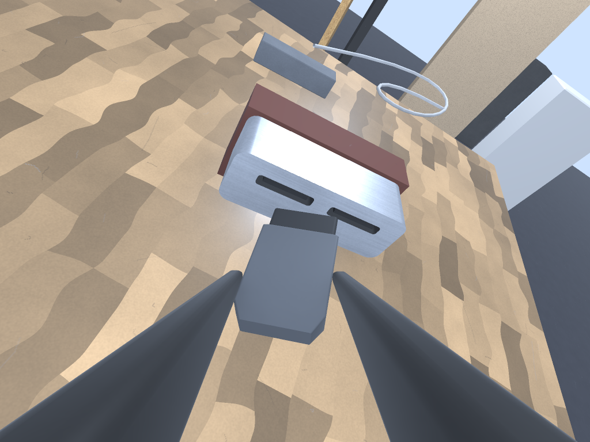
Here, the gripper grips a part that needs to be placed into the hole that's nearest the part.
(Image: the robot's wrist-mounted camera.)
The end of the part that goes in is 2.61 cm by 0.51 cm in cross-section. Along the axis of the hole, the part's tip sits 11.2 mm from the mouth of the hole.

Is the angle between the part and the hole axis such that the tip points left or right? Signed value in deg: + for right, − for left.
+7

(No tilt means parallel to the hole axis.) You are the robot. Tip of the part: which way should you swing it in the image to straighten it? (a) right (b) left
b

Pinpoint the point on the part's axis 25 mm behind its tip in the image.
(293,262)

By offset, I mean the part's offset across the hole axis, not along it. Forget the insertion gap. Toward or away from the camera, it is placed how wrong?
Too far away from the camera

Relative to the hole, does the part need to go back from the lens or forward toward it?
Forward toward the lens, 2.5 mm.

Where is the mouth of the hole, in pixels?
(285,191)

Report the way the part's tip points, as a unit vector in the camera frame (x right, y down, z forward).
[0.20, -0.66, 0.73]

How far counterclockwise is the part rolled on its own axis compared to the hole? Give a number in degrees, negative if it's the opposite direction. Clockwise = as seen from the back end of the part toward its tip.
+26

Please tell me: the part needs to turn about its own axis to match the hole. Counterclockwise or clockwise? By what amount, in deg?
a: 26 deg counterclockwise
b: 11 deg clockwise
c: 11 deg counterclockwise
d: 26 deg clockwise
d

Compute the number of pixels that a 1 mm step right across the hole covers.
2.4

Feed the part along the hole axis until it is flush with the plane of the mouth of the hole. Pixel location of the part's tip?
(307,198)

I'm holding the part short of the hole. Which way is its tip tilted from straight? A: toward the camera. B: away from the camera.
B

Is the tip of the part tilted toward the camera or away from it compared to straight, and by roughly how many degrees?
Away from the camera, 3°

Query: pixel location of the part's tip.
(305,216)
